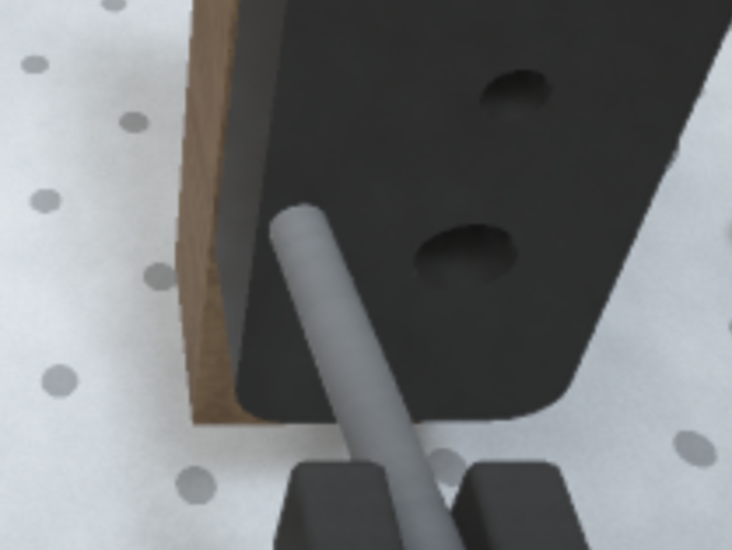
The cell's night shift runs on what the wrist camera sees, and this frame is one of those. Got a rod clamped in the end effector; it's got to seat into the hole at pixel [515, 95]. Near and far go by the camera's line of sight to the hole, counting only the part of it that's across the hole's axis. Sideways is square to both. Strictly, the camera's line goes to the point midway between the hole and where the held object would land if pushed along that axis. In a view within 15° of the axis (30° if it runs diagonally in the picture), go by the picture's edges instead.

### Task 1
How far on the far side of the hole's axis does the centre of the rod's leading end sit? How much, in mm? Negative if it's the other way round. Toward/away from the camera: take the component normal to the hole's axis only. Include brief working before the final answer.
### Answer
Tip at [297, 225], hole at [515, 95]
Gap along the axis ≈ 4.4 mm
Pushed straight in, it lands at [290, 193]
Its miss has a component of 36.1 px farther from the camera
Scale that way ≈ 6.56 px/mm
Offset = 36.1 / 6.56 = 5.5 mm
Final answer: 5.5
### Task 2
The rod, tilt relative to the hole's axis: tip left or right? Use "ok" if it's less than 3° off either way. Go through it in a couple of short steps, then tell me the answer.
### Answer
Tip at [297, 225]
30 mm back along its center line: [403, 496]
If it were straight, that would be at [358, 506]
The difference has a component of 45.7 px right
At about 12.09 px/mm, that's 45.7 / 12.09 = 3.8 mm
Its tail end leans asin(3.8 / 30) = 7° that way, so its tip points left
Final answer: left
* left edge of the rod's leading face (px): [270, 236]
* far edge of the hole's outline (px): [521, 118]
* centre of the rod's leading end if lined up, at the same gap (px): [530, 127]
